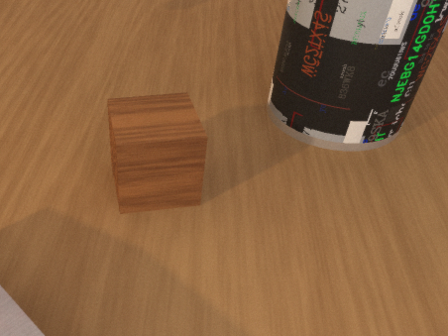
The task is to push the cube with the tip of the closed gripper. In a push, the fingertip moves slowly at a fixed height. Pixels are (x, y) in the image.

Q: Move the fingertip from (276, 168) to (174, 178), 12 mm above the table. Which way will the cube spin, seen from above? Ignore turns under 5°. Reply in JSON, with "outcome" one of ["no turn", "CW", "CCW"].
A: {"outcome": "CW"}

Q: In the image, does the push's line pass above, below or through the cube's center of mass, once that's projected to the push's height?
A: Below it

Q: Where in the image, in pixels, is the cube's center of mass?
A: (154, 152)

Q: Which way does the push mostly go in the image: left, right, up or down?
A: left
